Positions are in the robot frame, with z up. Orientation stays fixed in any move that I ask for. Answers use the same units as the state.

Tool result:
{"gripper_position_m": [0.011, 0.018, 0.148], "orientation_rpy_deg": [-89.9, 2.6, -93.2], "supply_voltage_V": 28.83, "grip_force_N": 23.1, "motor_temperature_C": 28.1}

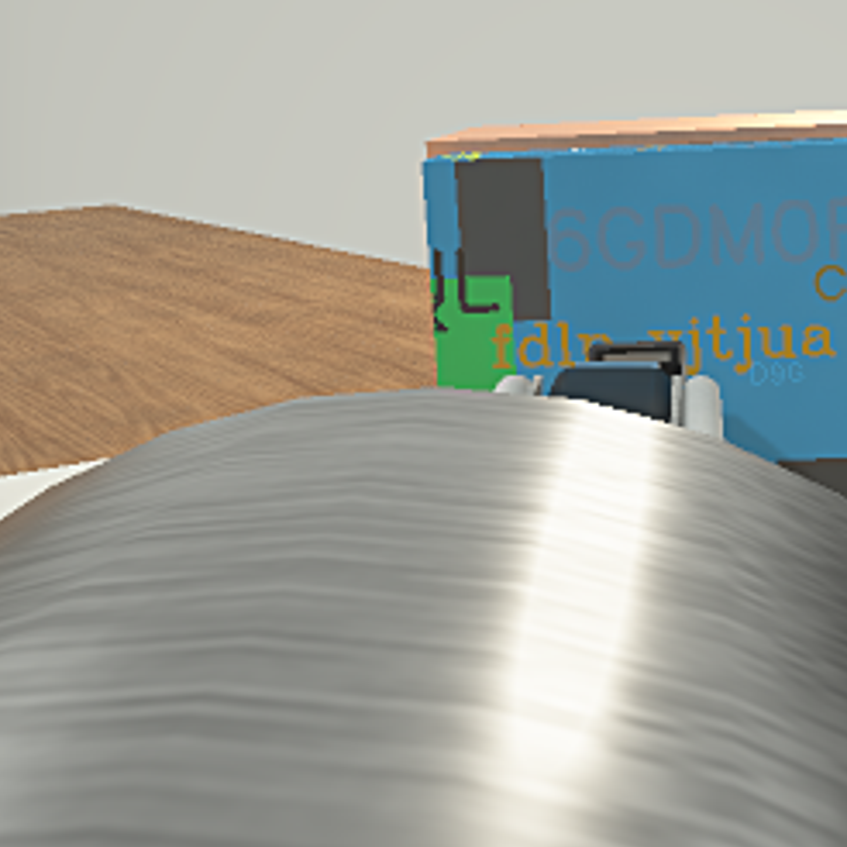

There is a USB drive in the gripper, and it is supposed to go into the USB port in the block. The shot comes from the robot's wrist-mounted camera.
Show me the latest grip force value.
23.1 N
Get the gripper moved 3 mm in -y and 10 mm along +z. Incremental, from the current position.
[0.000, -0.003, 0.010]
